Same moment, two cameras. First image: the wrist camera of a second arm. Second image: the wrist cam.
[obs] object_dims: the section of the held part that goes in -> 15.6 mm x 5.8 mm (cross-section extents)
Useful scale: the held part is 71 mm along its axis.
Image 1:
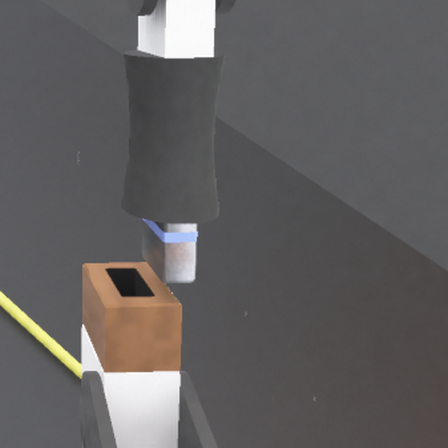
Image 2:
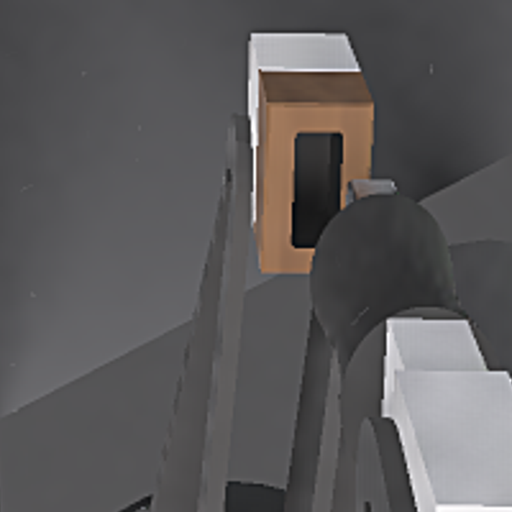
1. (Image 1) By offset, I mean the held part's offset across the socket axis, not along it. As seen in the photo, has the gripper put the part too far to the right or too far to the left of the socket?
It has put it too far to the right.
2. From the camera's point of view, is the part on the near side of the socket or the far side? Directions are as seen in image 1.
The near side.
